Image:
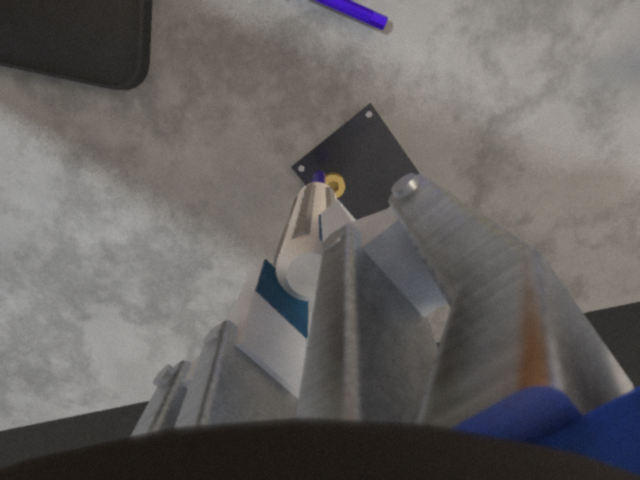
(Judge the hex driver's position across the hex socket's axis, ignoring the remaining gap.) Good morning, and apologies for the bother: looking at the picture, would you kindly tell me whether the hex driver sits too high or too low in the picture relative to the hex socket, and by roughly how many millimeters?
Too high, by 12.2 mm
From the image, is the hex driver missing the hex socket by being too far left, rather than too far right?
Yes
